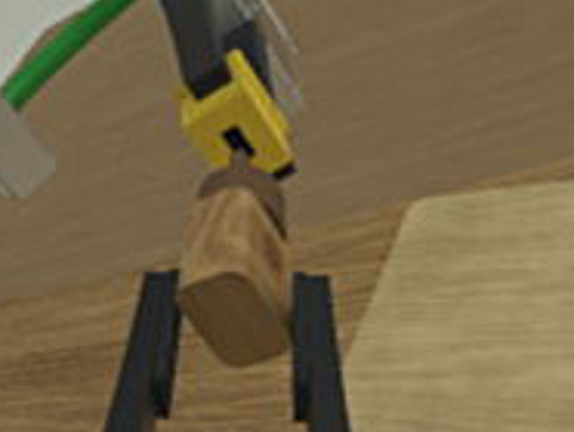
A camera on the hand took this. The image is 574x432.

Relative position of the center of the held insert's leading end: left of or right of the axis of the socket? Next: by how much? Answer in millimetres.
0.2 mm right

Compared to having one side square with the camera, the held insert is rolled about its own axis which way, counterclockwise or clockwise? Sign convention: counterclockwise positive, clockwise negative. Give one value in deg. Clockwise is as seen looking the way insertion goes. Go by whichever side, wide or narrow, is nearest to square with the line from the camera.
30

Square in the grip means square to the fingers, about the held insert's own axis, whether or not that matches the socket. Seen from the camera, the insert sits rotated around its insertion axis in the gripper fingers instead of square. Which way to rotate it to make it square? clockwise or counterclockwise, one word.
clockwise

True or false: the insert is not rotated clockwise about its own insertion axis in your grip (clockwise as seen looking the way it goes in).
True

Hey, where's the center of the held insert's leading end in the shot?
(244, 163)

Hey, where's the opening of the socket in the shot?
(238, 144)

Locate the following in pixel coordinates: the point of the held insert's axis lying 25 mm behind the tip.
(240, 223)

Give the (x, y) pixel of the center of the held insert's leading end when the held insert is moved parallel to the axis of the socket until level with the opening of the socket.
(239, 144)
